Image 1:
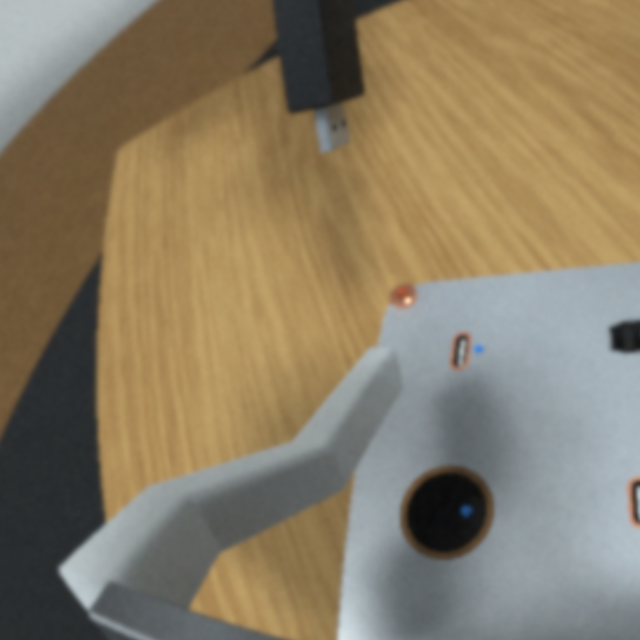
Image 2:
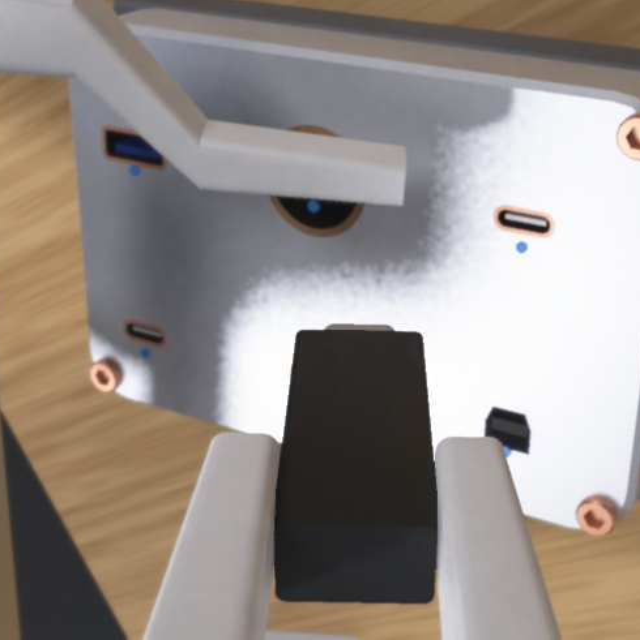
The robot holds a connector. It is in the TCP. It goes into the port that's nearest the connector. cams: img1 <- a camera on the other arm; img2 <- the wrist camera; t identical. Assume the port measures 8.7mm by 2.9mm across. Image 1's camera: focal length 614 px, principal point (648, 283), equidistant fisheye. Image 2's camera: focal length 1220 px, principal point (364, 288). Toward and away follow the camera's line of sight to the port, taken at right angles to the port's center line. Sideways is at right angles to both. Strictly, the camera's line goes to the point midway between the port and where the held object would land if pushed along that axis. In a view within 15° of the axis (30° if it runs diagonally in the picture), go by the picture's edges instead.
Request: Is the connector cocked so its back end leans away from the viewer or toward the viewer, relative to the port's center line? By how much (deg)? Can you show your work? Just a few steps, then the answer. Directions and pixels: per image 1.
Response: If it were straight, the connector would be seen about 60° from end-on
It's seen about 84° from end-on
Its back end leans 84 - 60 = 24° away from the viewer, so its tip points toward the viewer
Final answer: 24° away
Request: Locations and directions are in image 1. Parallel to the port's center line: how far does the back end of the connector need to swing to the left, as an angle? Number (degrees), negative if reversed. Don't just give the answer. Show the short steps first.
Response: Tip at (336, 147)
20 mm back along its center line: (317, 23)
If it were straight, that would be at (290, 40)
The difference has a component of 31.1 px to the right
At about 6.66 px/mm, that's 31.1 / 6.66 = 4.7 mm
Its back end leans asin(4.7 / 20) = 14° that way, so its tip points to the left
Final answer: 14
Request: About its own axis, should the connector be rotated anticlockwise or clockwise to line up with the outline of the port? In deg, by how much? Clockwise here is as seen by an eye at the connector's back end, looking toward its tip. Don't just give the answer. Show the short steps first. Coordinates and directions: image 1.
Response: Across its tip, its midline runs from (329, 148) to (342, 146)
Matched to the port, that would run from (329, 148) to (342, 146)
So it's rolled about 0°
Final answer: 0°
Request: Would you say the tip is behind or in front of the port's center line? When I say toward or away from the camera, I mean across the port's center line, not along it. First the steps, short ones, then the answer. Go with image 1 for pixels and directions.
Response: Image 1: tip at (336, 147), port at (460, 350)
Image 2: tip at (359, 332), port at (523, 221)
Let g be the gap along the axis, d the offset away from image 1's camera, and s the offset to the right in image 1
s ≈ -4.2 mm
In image 1 it looks 37.9 mm out along the axis: 0.62 g + 0.78 d + 0.02 s = 37.9
In image 2 it looks 22.3 mm out along the axis: 0.46 g - 0.84 d + 0.29 s = 22.3
Solving: g = 57.1 mm, d = 3.3 mm
Final answer: Behind
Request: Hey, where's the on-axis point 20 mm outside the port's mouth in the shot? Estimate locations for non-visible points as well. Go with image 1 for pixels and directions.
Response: (431, 294)
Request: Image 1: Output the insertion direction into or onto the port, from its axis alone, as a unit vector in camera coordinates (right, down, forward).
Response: [0.05, 0.64, 0.77]
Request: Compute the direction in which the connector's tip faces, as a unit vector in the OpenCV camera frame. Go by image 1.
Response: [0.07, 0.91, 0.40]
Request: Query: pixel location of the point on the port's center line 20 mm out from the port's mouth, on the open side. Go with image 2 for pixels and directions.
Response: (474, 265)
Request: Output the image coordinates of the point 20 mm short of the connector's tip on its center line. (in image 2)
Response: (357, 422)
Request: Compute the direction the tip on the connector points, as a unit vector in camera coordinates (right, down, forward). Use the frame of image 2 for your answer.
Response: [0.00, -0.41, 0.91]
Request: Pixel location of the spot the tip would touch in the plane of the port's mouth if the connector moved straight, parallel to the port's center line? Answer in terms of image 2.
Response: (531, 190)
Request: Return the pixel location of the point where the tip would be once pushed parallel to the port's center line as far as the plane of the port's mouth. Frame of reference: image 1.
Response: (438, 349)
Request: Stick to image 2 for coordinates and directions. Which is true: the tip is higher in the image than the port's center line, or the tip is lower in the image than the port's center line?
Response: Higher
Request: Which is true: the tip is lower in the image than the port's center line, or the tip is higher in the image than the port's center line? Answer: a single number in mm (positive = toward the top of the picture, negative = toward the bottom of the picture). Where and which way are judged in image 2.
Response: 5.3
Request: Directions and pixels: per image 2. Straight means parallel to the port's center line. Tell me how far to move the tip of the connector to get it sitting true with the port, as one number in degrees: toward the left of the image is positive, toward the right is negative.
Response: -27°
